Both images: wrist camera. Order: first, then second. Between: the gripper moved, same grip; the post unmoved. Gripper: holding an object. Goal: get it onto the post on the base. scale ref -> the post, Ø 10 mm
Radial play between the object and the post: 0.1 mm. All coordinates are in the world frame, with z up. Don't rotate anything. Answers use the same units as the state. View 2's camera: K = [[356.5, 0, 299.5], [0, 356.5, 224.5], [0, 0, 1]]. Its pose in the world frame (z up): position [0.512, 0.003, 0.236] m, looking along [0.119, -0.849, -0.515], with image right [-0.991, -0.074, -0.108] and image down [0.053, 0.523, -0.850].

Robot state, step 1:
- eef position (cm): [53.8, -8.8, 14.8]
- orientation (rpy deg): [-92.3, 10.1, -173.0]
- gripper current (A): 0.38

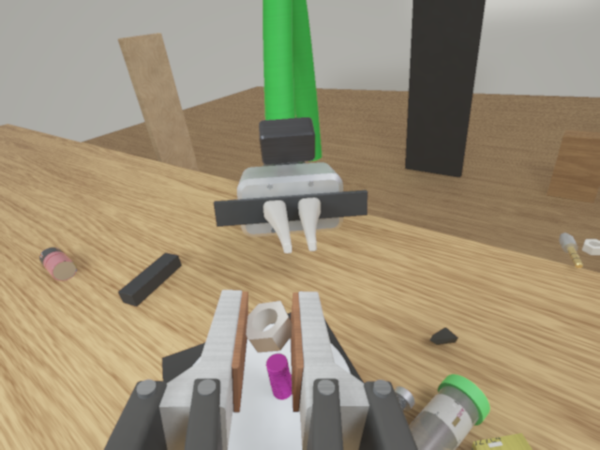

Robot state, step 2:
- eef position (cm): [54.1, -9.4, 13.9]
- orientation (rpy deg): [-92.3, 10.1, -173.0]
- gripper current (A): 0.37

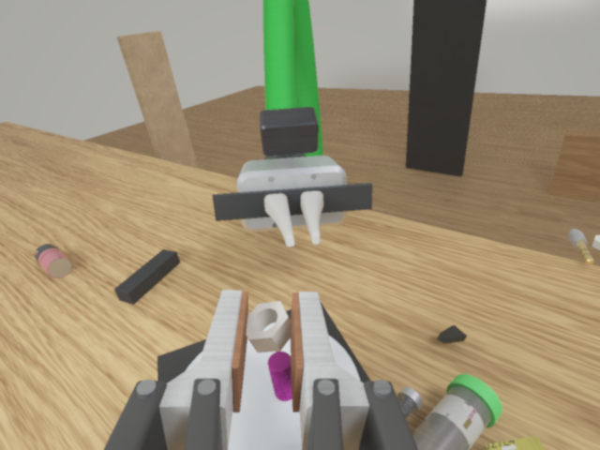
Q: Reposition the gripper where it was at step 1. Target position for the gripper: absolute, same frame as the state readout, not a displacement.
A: [53.8, -8.8, 14.8]
